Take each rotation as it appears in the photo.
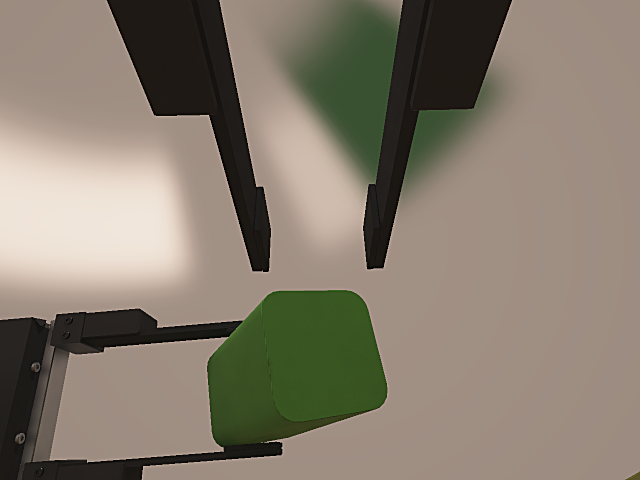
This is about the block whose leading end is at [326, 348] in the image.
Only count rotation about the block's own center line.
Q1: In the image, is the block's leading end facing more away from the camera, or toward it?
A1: toward
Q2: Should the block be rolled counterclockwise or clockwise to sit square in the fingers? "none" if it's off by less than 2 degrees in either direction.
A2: clockwise
